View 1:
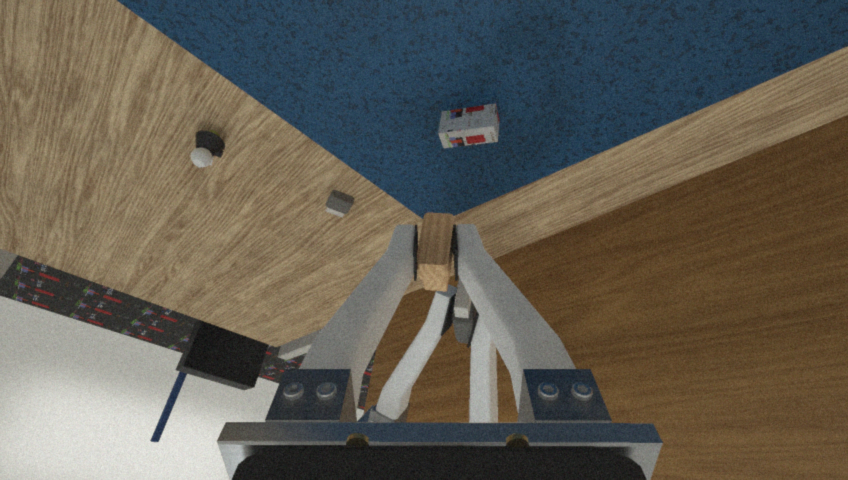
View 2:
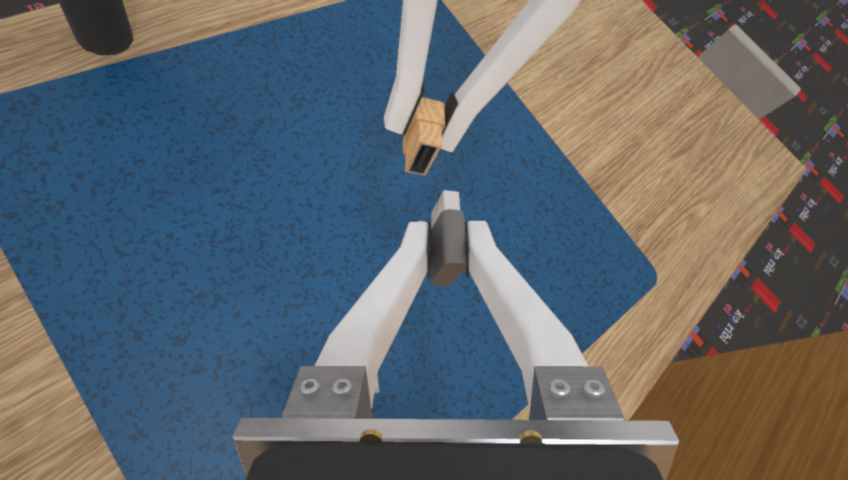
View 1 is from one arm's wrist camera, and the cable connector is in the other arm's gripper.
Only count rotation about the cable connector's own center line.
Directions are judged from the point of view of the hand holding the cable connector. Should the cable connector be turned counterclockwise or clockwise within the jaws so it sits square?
Counterclockwise
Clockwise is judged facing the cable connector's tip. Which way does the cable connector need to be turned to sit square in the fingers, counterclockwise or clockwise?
Clockwise
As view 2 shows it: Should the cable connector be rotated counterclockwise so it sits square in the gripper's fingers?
Yes
